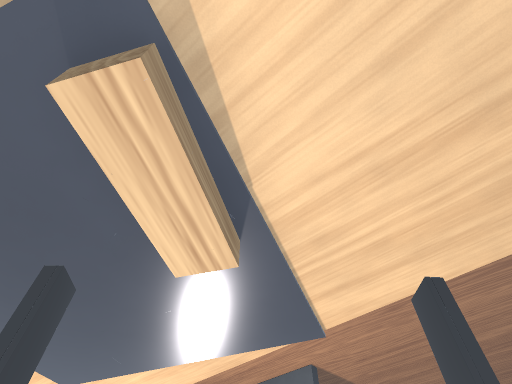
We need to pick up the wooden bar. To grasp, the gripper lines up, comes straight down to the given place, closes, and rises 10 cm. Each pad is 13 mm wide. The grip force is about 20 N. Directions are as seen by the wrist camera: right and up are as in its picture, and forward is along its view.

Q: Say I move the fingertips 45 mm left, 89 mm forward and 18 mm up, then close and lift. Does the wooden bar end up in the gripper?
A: Yes

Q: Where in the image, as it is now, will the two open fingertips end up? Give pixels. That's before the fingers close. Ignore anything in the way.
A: (80, 206) and (266, 212)
